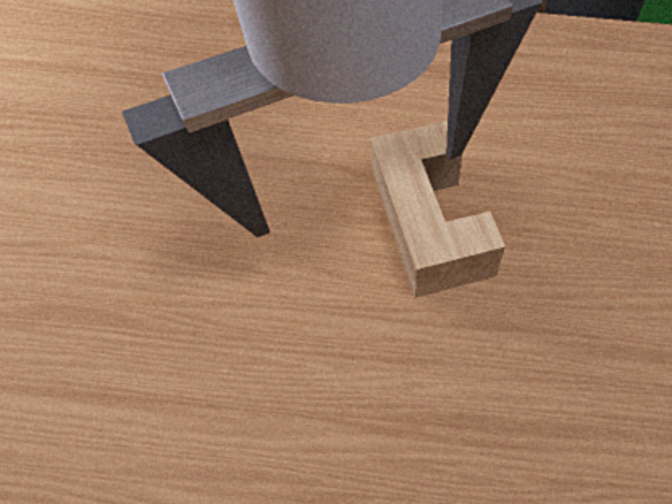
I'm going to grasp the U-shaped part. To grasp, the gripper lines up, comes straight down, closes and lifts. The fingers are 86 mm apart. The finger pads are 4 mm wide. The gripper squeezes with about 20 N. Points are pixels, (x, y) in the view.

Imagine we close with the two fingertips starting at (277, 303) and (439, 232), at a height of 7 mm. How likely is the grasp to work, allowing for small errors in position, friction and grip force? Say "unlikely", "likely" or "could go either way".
could go either way
